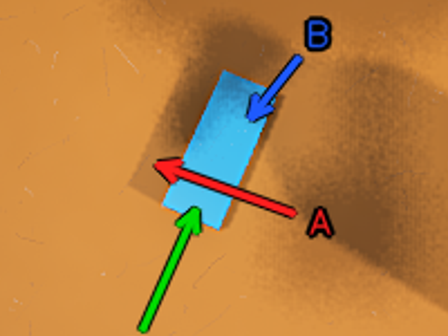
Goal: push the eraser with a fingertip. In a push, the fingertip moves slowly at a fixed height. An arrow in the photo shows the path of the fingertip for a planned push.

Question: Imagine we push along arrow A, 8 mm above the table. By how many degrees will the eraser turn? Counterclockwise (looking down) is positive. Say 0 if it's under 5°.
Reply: -59
